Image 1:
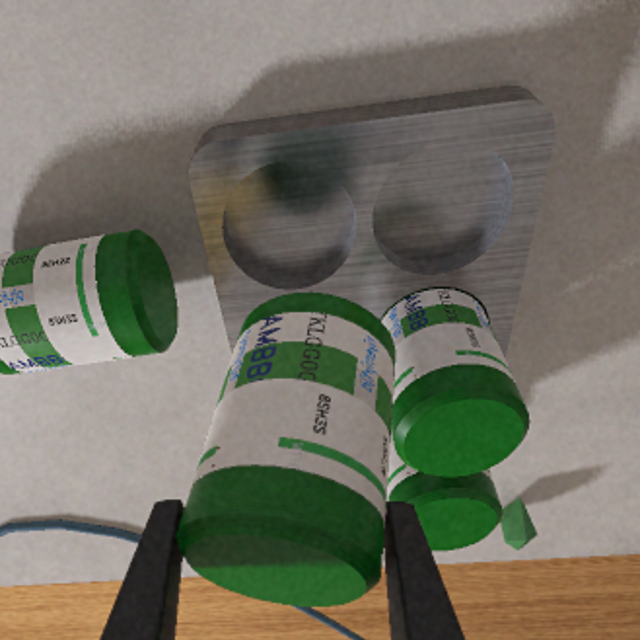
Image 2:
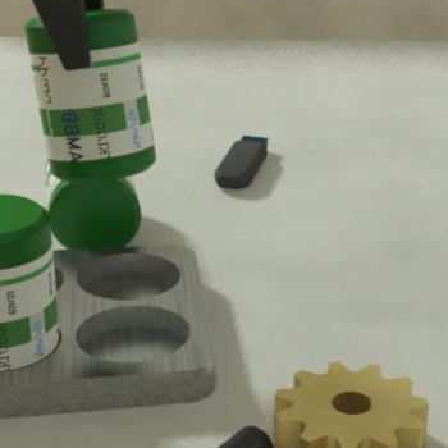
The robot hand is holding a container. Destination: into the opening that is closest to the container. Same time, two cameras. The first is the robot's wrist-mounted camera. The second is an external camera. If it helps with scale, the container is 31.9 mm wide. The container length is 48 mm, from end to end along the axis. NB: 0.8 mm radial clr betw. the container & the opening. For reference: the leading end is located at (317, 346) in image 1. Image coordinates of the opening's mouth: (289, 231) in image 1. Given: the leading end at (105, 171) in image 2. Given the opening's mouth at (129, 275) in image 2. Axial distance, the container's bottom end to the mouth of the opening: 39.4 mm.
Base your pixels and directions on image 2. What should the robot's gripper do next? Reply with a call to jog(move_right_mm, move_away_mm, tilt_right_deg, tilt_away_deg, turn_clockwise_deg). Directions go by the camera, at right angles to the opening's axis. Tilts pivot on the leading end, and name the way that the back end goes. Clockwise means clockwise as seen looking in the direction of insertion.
jog(6.1, 5.0, 7, -10, 0)
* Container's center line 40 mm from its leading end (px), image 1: (283, 525)
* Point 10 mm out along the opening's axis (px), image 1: (289, 251)
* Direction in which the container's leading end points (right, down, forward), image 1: [0.17, -0.80, 0.58]
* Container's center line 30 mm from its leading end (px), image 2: (89, 75)
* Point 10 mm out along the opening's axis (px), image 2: (128, 248)
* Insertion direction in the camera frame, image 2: [-0.08, 0.91, 0.42]
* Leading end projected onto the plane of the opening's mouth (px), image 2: (110, 283)
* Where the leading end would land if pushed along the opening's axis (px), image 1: (311, 251)
